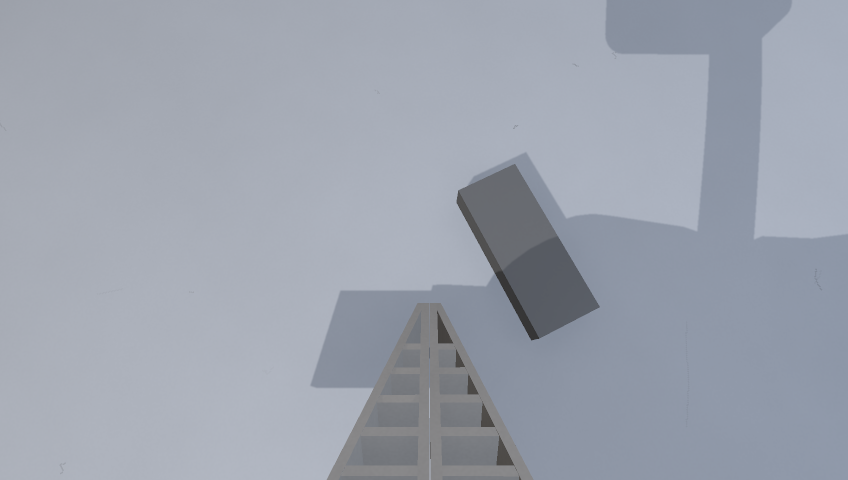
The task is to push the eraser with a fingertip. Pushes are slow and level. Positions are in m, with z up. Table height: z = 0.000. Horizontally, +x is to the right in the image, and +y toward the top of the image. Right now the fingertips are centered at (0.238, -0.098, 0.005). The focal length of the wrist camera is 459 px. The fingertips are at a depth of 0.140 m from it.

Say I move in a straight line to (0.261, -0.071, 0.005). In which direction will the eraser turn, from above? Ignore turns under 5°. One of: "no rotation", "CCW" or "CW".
CW

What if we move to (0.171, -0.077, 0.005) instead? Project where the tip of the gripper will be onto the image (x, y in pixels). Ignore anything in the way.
(215, 249)

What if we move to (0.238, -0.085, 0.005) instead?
(429, 274)

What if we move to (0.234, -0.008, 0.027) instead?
(413, 13)

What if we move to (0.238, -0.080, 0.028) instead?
(429, 240)

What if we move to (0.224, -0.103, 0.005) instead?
(383, 333)
